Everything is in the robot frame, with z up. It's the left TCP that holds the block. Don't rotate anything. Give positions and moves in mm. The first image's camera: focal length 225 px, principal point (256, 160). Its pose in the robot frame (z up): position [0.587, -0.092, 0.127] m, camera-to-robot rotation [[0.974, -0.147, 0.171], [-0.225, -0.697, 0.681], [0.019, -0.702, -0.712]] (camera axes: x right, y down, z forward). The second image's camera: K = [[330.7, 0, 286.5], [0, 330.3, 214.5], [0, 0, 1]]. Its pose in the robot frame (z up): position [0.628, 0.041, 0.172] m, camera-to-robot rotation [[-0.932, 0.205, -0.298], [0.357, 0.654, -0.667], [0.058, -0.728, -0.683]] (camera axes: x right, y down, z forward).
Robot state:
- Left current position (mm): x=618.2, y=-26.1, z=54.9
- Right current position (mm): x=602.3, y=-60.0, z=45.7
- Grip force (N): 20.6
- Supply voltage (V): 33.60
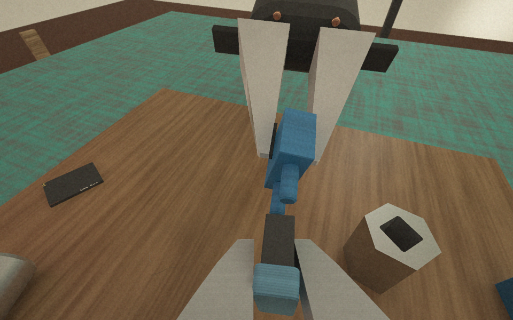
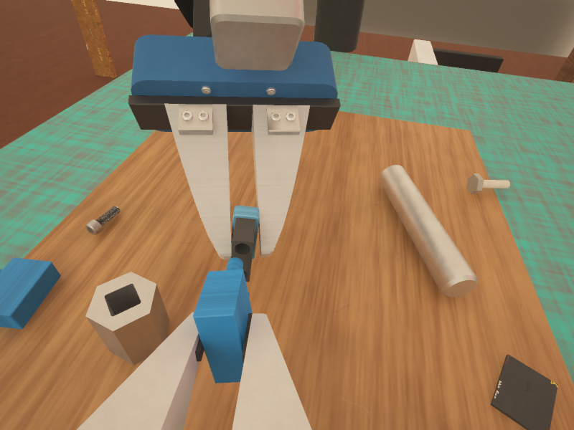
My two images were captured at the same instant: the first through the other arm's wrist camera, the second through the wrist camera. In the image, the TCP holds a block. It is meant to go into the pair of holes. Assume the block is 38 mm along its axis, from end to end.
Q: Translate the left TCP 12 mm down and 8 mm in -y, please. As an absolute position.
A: x=618.2, y=-34.1, z=42.9
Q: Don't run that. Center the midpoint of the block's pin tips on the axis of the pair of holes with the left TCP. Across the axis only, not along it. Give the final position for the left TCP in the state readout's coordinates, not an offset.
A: x=618.2, y=-26.1, z=54.9
